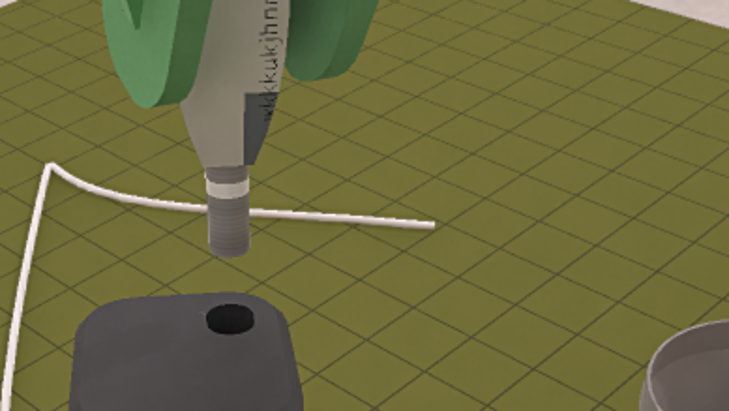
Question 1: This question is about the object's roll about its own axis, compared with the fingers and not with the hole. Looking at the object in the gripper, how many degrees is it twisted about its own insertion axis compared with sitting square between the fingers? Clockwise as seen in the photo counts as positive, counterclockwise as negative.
23.8°

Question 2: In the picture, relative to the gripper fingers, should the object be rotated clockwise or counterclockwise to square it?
It should be rotated counterclockwise.

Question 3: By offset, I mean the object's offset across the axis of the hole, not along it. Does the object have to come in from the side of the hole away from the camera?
Yes

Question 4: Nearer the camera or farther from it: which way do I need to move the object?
Nearer the camera.

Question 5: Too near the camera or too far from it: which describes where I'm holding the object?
Too far from it.
